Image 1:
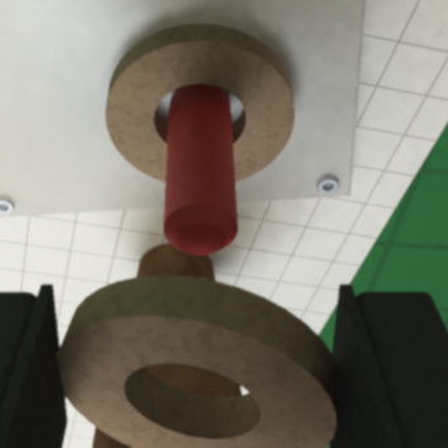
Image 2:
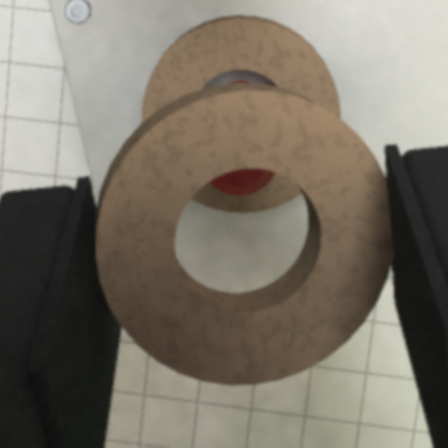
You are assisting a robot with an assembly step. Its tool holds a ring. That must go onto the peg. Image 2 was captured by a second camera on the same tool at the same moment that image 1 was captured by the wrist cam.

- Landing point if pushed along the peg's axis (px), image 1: (200, 230)
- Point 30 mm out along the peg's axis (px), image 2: (235, 229)
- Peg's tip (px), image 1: (200, 238)
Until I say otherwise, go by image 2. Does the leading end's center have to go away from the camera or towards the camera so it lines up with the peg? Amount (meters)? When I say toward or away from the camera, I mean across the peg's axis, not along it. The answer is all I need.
0.0019 m towards
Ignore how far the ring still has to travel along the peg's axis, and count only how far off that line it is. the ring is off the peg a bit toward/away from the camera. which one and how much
away, 1.9 mm
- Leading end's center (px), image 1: (200, 361)
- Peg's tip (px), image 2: (238, 160)
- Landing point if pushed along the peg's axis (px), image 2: (240, 173)
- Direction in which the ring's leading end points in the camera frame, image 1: [0.20, -0.64, 0.74]
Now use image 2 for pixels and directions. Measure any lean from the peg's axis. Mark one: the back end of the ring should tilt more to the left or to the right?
left
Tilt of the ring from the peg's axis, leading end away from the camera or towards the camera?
Away
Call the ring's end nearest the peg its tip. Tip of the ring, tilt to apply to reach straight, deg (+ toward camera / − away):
2°
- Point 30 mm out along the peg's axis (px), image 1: (201, 419)
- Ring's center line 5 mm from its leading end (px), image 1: (193, 395)
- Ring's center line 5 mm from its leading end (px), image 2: (247, 237)
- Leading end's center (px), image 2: (239, 224)
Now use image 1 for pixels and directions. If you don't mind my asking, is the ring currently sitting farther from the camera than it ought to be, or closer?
closer
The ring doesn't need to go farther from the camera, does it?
Yes, it does.
